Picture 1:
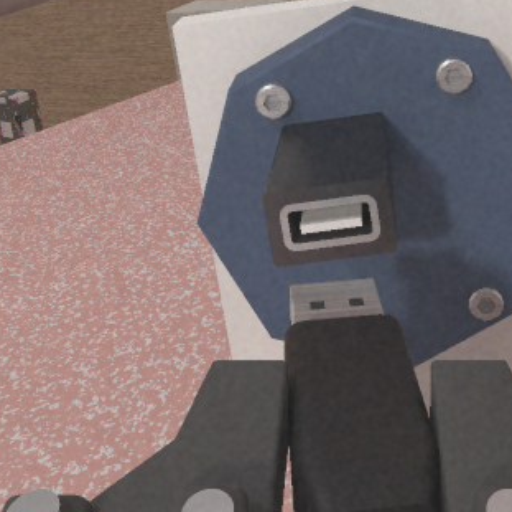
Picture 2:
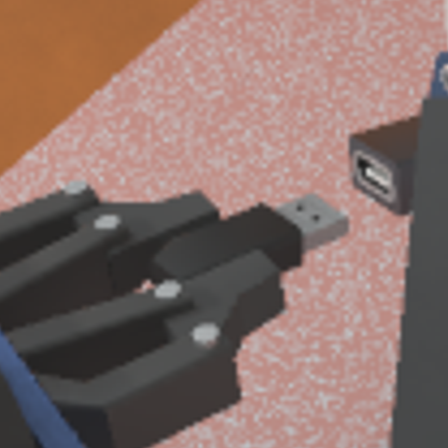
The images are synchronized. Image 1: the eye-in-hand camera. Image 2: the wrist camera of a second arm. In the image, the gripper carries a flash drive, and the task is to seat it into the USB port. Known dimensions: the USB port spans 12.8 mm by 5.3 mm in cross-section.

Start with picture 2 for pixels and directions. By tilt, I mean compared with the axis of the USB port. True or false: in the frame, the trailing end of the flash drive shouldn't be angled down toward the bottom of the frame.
True
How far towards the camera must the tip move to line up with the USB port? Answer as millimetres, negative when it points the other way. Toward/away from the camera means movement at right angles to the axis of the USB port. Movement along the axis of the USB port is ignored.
2
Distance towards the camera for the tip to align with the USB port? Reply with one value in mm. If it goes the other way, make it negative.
2
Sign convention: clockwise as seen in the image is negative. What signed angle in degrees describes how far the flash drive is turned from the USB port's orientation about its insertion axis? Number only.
-8
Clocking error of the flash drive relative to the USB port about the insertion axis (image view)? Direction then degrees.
CW 8 deg
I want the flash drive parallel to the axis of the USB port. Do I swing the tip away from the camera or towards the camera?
Towards
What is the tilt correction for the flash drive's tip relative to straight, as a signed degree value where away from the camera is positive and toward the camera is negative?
-8°
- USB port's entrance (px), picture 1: (330, 222)
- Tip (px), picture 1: (332, 295)
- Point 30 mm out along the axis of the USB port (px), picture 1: (317, 351)
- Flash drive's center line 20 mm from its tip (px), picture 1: (350, 393)
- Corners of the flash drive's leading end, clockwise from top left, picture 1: (289, 283), (374, 277), (374, 307), (290, 314)
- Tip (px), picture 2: (330, 213)
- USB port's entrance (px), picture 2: (374, 175)
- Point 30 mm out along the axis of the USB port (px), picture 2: (243, 217)
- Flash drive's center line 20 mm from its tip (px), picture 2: (250, 247)
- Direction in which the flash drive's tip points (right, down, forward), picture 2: [0.73, -0.32, 0.60]
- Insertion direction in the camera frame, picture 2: [0.83, -0.27, 0.49]
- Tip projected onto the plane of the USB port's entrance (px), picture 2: (376, 198)
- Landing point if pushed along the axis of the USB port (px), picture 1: (335, 253)
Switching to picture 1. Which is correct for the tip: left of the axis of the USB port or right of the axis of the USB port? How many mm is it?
Right, 1 mm
